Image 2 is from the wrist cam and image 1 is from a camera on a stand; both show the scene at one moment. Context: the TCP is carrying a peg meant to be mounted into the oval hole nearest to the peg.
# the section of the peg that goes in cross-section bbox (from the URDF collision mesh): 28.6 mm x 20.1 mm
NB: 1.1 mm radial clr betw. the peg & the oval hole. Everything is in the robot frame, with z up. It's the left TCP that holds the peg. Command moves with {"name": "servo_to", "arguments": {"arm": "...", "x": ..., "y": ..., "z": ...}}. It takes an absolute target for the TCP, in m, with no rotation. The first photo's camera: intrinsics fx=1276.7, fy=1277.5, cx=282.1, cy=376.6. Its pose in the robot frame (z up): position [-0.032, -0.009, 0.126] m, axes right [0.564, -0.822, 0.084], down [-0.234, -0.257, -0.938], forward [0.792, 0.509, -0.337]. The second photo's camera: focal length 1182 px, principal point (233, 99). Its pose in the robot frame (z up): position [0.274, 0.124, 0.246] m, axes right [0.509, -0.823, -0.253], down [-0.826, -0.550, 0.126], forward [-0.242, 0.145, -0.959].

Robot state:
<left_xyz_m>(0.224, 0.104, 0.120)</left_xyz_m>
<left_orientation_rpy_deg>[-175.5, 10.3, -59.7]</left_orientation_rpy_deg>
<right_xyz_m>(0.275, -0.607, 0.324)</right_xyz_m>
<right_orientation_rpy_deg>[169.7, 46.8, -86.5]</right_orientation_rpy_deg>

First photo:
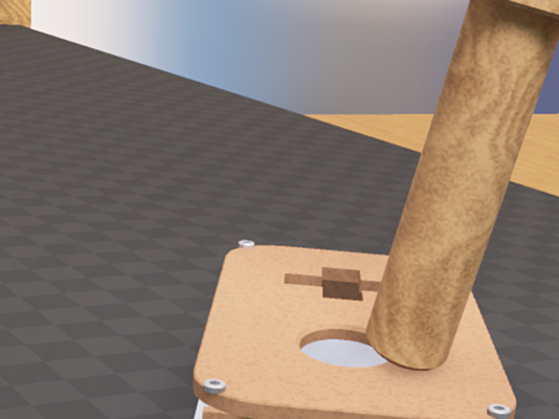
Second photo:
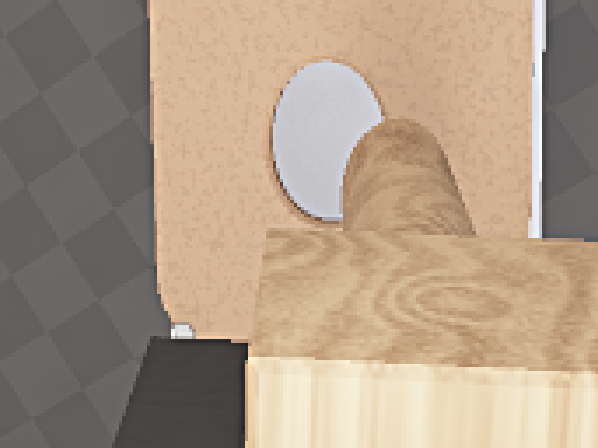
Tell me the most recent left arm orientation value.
[-175.5, 10.3, -59.7]
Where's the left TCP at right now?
(0.224, 0.104, 0.120)
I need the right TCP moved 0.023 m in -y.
{"name": "servo_to", "arguments": {"arm": "right", "x": 0.275, "y": -0.630, "z": 0.324}}
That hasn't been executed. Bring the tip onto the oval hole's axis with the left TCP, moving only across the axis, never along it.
{"name": "servo_to", "arguments": {"arm": "left", "x": 0.224, "y": 0.120, "z": 0.120}}
